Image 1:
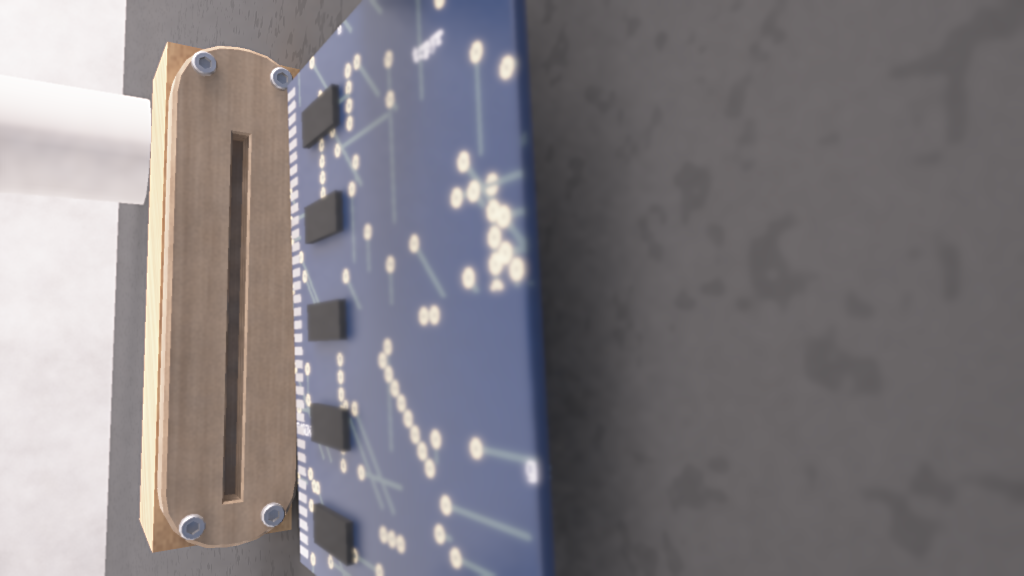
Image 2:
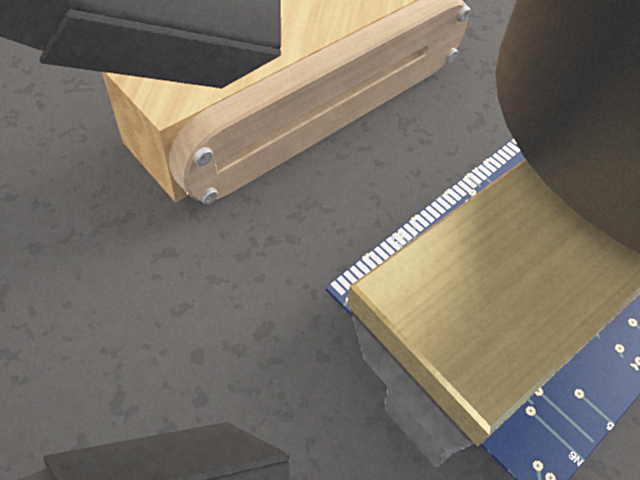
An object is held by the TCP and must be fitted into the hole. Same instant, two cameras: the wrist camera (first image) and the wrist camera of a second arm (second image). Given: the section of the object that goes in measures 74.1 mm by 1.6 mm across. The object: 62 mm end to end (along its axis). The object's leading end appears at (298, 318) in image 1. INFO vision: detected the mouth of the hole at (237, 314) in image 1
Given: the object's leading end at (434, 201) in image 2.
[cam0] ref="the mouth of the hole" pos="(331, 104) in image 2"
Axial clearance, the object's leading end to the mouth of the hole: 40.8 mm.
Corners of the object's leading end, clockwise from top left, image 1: (287, 95), (297, 97), (310, 549), (300, 551)
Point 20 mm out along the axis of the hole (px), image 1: (260, 313)
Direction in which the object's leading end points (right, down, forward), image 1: [-0.56, 0.08, 0.82]
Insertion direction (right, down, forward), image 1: [-0.56, 0.05, 0.83]
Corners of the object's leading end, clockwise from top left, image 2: (330, 282), (522, 130), (520, 134), (329, 285)
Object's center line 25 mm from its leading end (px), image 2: (512, 267)
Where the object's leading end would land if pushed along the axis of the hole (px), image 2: (327, 108)
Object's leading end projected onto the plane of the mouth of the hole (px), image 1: (241, 319)
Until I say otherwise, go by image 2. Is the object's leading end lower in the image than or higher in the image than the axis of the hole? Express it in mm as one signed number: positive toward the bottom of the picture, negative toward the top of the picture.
+1.4
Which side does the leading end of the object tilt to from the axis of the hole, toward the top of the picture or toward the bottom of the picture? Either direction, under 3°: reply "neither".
neither
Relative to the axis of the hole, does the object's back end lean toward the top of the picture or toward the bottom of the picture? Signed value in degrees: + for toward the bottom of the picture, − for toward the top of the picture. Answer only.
-1.2
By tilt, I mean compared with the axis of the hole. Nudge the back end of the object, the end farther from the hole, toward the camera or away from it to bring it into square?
Toward the camera
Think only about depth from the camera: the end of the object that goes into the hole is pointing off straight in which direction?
Toward the camera
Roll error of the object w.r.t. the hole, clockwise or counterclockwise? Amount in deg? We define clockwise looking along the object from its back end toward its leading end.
2.0° counterclockwise
